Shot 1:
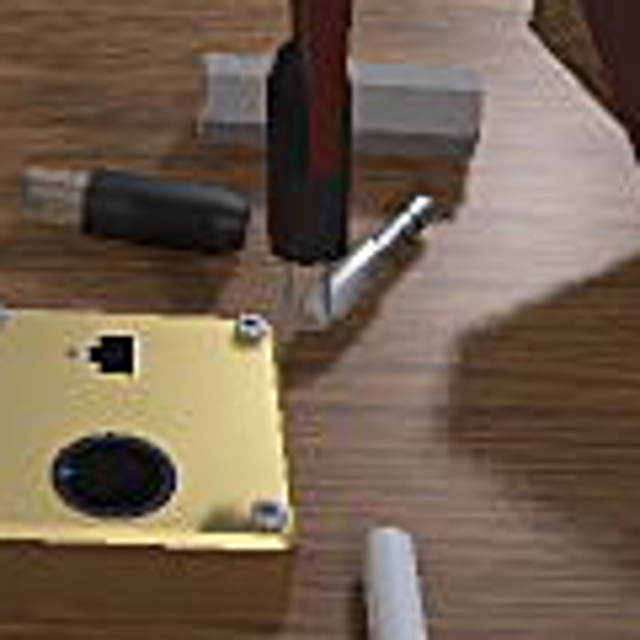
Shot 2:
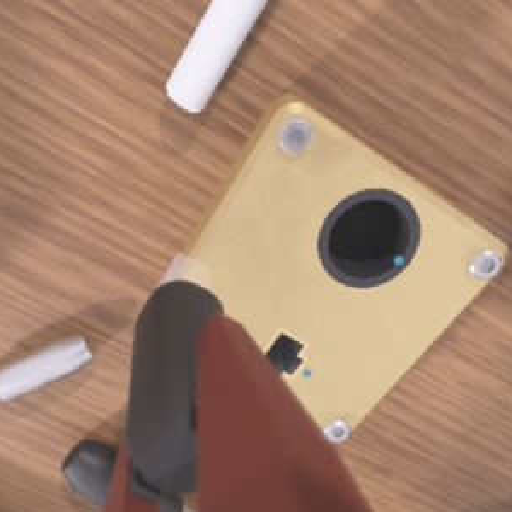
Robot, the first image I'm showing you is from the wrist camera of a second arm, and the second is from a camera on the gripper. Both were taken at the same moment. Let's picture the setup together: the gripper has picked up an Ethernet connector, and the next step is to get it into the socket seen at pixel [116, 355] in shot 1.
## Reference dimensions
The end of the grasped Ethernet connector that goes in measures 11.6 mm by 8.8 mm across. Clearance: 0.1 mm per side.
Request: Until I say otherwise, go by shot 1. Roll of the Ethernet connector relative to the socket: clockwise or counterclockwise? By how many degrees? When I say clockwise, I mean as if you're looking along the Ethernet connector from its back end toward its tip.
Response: 0°

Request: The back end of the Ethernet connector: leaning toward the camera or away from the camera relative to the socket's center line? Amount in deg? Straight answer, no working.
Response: away, 2°

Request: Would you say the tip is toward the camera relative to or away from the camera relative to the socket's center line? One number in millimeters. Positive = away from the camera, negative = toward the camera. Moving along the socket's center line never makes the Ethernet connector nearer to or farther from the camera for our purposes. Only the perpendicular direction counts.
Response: -7.8

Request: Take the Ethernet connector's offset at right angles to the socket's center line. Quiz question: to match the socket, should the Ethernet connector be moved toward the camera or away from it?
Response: Away from it

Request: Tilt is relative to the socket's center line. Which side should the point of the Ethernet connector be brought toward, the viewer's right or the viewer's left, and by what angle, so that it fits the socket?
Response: The viewer's left, 6°

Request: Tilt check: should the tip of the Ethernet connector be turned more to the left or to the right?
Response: left
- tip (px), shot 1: (307, 314)
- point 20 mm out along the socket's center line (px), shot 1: (121, 269)
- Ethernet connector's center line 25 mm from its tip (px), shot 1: (308, 193)
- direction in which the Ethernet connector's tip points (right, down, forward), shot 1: [0.05, 0.89, 0.46]
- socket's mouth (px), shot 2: (279, 357)
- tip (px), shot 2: (178, 283)
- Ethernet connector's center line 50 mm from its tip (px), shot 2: (182, 453)
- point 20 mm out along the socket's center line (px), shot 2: (286, 400)
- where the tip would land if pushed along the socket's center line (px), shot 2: (182, 250)
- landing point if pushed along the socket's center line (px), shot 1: (296, 399)
